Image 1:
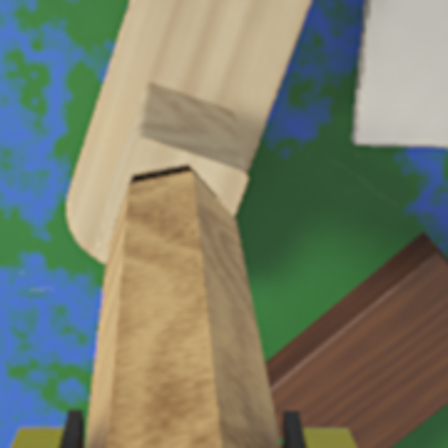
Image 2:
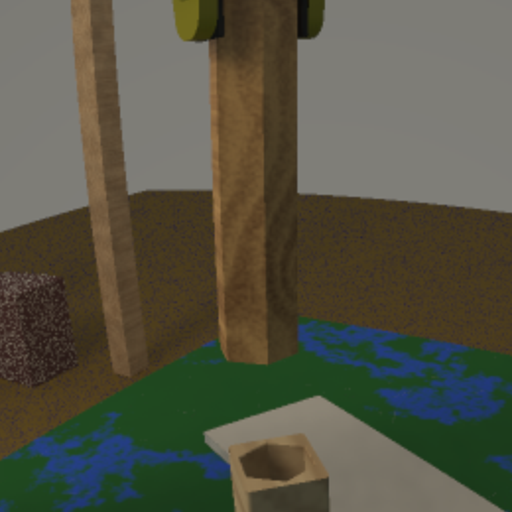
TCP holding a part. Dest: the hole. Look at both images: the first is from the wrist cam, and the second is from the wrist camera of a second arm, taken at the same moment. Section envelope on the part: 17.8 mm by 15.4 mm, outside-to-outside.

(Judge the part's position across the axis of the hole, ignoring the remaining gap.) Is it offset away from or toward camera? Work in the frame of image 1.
Toward
